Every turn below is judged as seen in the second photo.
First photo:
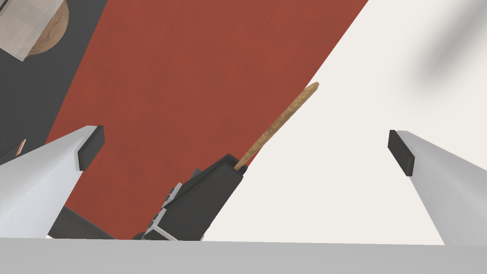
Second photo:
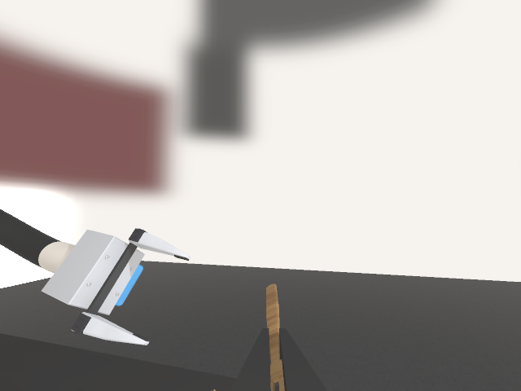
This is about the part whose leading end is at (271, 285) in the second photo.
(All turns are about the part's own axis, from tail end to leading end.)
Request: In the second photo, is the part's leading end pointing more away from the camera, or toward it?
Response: Away
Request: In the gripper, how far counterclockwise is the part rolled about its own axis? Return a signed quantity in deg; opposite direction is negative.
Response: +25
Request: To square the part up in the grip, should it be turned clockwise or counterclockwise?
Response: Clockwise
